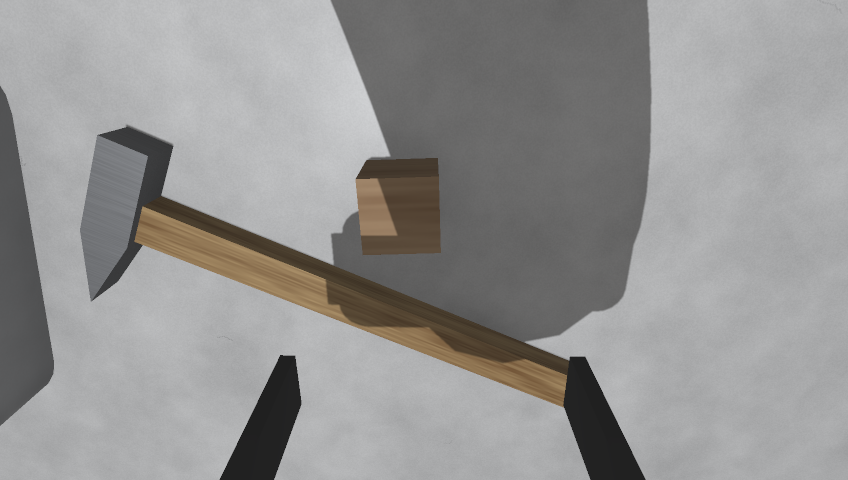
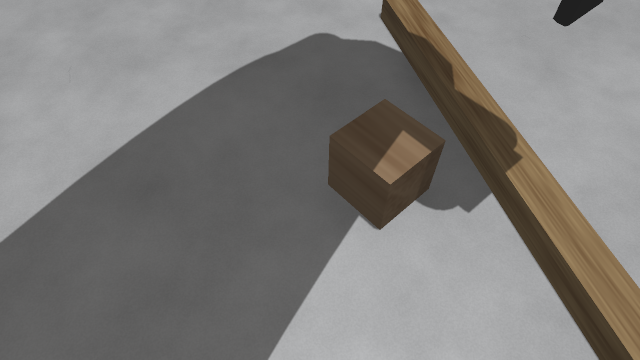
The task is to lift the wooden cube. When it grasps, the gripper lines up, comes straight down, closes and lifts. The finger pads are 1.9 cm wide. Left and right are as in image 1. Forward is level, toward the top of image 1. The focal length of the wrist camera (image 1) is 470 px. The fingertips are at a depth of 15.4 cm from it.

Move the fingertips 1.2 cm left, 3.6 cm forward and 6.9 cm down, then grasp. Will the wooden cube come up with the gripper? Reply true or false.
true

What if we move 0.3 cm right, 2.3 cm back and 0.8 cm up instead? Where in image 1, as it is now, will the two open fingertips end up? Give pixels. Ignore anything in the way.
(309, 449) and (573, 451)

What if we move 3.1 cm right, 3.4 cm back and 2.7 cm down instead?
(400, 402) and (614, 403)

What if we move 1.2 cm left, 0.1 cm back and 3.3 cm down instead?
(290, 325) and (511, 326)

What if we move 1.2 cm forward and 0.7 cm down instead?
(301, 334) and (563, 335)
